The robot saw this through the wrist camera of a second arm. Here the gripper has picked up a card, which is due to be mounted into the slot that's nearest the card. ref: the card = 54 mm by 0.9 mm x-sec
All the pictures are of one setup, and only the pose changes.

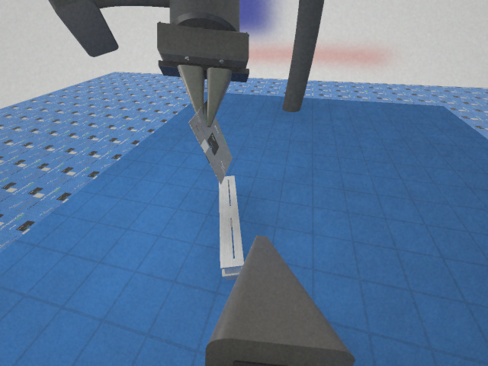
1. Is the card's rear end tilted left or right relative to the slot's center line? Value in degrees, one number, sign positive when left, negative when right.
15.2

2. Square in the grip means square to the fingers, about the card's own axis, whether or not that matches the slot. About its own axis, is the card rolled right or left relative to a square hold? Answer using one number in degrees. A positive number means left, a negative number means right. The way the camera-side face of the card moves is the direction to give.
19.9

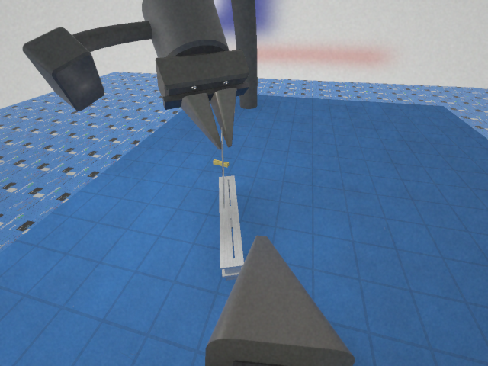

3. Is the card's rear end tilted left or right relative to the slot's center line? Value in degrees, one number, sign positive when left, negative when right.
-3.9

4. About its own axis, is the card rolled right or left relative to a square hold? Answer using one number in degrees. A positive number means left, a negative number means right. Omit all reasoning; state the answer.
23.3

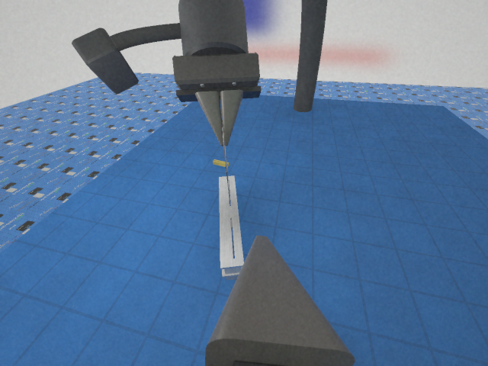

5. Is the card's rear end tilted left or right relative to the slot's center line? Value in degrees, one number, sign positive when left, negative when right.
0.0

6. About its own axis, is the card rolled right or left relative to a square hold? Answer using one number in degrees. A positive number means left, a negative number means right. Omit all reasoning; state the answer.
0.0

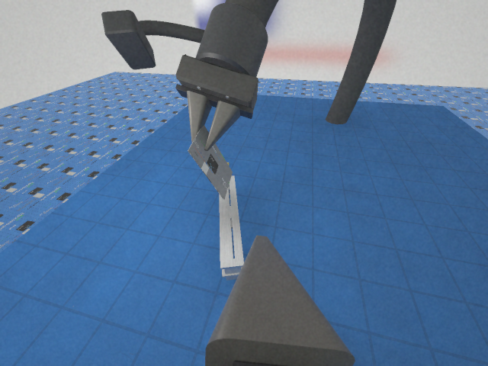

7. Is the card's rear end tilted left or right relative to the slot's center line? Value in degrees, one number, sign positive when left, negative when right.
21.4

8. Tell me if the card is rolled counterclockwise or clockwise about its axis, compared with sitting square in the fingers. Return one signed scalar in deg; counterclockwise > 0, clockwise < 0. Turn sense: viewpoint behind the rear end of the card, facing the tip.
6.7

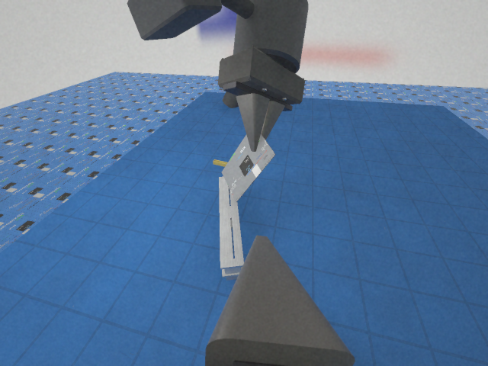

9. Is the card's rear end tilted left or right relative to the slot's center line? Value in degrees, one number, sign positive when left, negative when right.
-31.9

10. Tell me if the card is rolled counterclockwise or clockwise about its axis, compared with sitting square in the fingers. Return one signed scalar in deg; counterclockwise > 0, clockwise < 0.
-3.8

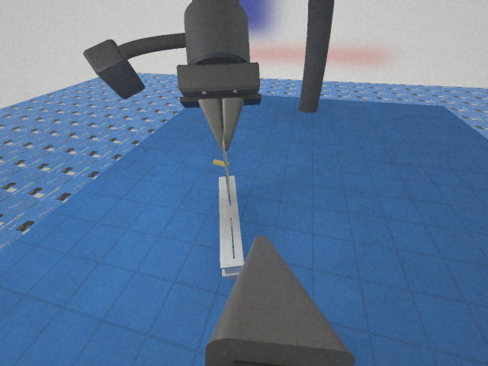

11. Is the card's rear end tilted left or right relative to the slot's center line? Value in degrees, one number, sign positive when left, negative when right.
0.0

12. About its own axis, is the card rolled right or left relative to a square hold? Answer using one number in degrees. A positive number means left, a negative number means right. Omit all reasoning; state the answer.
0.0

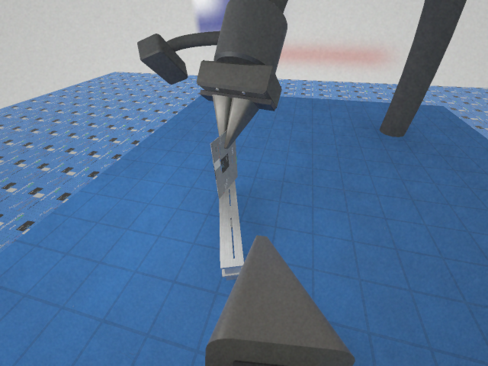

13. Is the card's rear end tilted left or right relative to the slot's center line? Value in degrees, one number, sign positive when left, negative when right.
0.0

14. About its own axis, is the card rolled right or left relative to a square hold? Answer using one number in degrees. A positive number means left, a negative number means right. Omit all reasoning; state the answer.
0.0

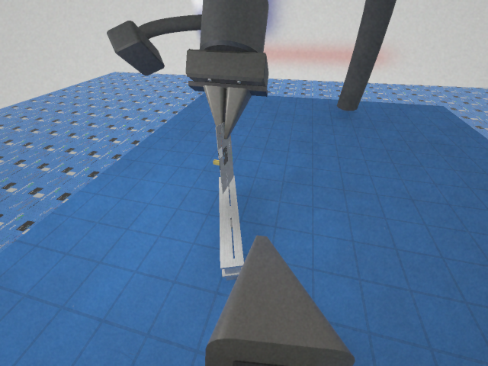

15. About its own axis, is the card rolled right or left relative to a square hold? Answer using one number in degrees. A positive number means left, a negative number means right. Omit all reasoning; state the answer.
0.9
